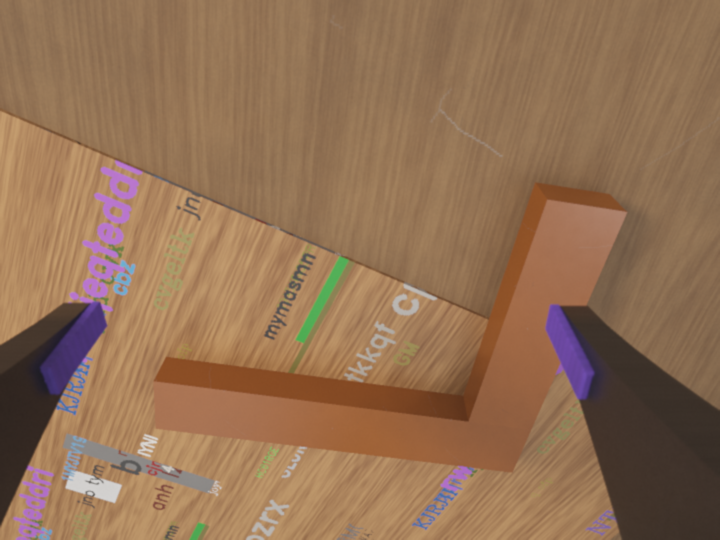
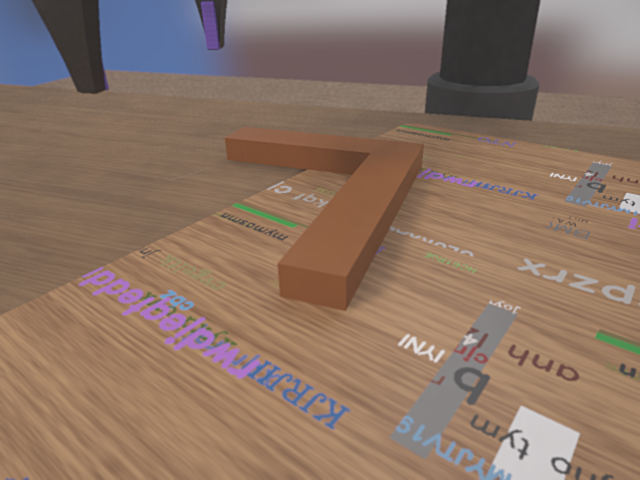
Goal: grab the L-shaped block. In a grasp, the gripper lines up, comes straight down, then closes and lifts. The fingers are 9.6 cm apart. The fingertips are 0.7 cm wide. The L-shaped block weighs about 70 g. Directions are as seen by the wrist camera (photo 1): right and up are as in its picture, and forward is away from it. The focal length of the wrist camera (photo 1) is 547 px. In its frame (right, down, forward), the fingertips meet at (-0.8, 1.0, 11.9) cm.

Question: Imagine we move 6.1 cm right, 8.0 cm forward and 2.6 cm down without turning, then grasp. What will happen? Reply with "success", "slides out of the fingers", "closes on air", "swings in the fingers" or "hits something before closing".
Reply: success

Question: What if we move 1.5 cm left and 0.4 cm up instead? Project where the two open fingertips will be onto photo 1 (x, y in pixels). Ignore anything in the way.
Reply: (34, 295) and (475, 298)
